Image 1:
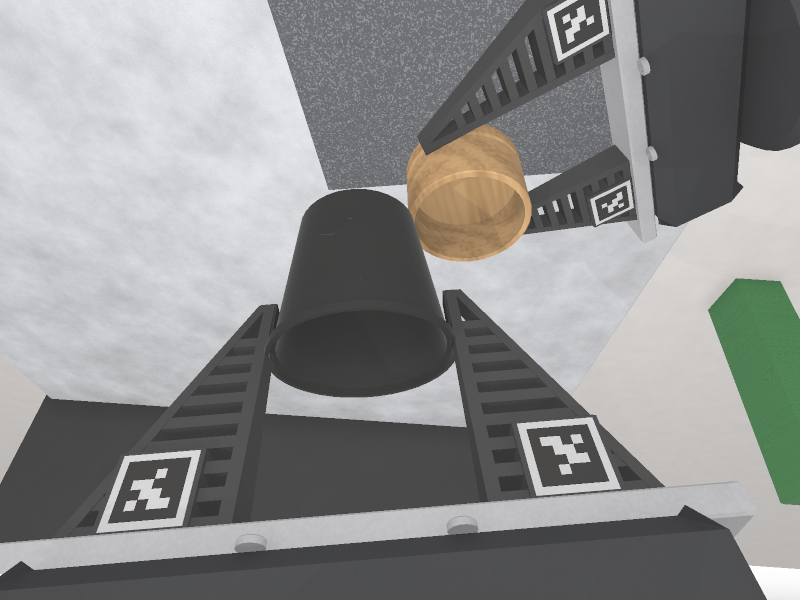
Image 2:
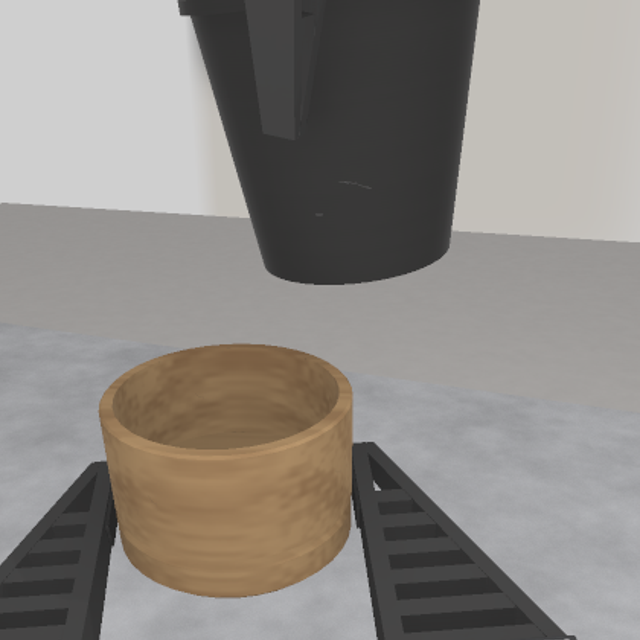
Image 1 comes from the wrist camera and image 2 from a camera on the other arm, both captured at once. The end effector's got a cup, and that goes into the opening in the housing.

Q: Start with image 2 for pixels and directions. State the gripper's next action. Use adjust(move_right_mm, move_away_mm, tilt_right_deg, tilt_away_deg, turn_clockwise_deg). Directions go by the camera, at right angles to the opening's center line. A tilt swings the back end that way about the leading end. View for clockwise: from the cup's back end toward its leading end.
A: adjust(-22.5, -28.9, 6, 1, 0)
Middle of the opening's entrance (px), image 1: [469, 220]
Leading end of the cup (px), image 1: [357, 230]
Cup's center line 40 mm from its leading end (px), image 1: [362, 350]
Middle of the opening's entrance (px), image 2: [226, 392]
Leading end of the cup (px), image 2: [355, 251]
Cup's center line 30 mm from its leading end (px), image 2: [340, 68]
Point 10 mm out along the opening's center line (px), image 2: [221, 333]
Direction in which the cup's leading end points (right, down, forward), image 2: [0.13, 0.84, 0.53]
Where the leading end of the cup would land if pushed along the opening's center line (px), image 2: [354, 321]
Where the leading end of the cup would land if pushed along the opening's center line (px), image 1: [359, 200]
